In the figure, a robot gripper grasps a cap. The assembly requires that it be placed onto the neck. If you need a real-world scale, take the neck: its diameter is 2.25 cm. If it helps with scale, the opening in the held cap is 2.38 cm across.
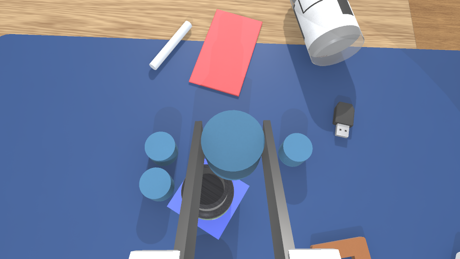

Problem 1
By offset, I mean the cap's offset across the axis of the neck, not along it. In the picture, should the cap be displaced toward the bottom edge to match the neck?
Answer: Yes

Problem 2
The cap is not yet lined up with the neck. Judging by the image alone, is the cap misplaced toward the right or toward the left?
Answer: Toward the right

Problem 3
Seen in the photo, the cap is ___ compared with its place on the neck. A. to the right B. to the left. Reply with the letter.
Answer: A
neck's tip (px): x=206, y=186
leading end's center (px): x=233, y=153
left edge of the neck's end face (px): x=184, y=185
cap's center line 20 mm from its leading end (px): x=232, y=142
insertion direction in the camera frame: [-0.04, 0.32, 0.95]
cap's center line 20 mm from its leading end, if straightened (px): x=235, y=142
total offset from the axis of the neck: 19.7 mm
